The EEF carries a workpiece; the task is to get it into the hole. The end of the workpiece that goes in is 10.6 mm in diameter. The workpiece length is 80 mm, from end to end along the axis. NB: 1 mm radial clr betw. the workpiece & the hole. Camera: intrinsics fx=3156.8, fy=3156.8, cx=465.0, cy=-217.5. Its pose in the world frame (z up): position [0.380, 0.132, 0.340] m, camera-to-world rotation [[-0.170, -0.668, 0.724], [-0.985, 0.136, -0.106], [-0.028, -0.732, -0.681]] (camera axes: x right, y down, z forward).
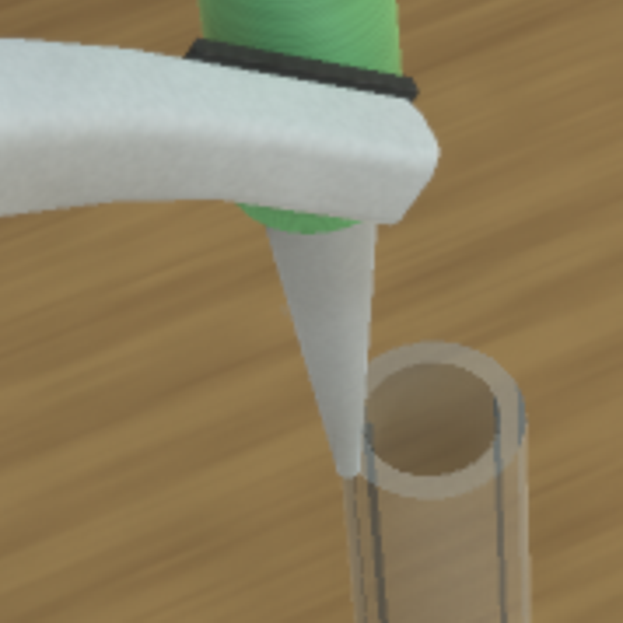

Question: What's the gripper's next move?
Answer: Shift the workpiece 7.9 mm right and 5.2 mm farther from the camera. Then guide it straight in.

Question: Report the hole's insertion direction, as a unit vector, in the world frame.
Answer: [0.00, 0.00, -1.00]

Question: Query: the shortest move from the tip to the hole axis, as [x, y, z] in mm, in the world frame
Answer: [4.5, -8.3, 0.0]
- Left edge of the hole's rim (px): (362, 424)
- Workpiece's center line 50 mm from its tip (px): (308, 105)
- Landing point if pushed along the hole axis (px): (349, 472)
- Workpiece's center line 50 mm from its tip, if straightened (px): (315, 102)
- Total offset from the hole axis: 9.4 mm
